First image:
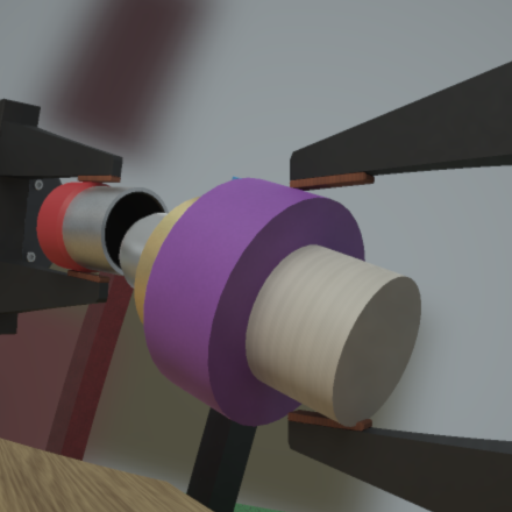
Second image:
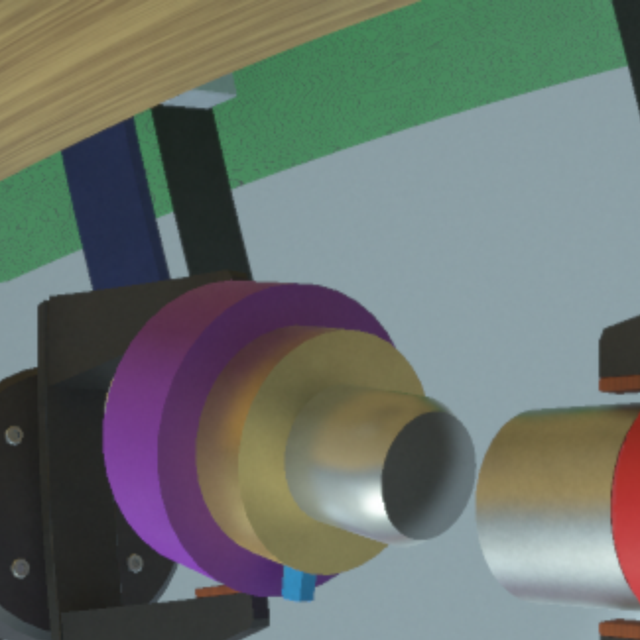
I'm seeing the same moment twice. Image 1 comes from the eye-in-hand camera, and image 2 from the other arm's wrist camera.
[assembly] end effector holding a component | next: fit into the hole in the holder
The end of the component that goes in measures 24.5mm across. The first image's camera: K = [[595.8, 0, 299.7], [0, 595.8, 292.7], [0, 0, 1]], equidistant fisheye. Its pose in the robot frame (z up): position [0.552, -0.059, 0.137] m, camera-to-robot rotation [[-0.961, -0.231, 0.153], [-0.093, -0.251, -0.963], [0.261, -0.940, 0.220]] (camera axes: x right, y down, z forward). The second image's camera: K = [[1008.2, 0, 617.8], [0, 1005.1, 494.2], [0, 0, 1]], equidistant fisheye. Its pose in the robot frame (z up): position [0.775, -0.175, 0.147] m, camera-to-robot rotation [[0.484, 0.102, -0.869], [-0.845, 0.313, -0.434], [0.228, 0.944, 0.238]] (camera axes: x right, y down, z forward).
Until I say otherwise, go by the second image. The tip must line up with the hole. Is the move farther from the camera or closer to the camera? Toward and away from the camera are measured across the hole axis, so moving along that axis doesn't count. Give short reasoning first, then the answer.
The second image: tip at (430, 476), hole at (541, 506)
The first image: tip at (147, 249), hole at (137, 232)
Let g be the gap along the axis, d the offset away from the second image's camera, and s the offset downward in the second image
s ≈ -4.7 mm
In the second image it looks 17.6 mm out along the axis: 0.77 g - 0.64 d - 0.01 s = 17.6
In the first image it looks 3.5 mm out along the axis: 0.63 g + 0.78 d = 3.5
Solving: g = 15.9 mm, d = -8.3 mm
So: farther
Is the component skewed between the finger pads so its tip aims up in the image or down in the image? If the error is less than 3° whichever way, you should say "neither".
down
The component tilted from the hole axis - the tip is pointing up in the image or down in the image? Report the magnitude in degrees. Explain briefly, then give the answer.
Tip at (430, 476)
50 mm back along its center line: (254, 432)
If it were straight, that would be at (252, 479)
The difference has a component of 47.4 px up in the image
At about 5.2 px/mm, that's 47.4 / 5.2 = 9.1 mm
Its rear end leans asin(9.1 / 50) = 10° that way, so its tip points down in the image
So: down, 10°
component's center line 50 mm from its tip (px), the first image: (271, 305)
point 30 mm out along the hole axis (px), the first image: (201, 239)
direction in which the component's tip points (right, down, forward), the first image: [-0.77, -0.32, 0.55]
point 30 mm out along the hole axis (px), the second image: (408, 504)
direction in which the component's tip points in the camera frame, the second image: [0.80, 0.18, -0.57]
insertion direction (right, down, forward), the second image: [0.82, 0.00, -0.58]
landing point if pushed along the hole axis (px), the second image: (505, 474)
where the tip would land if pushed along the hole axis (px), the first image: (116, 245)
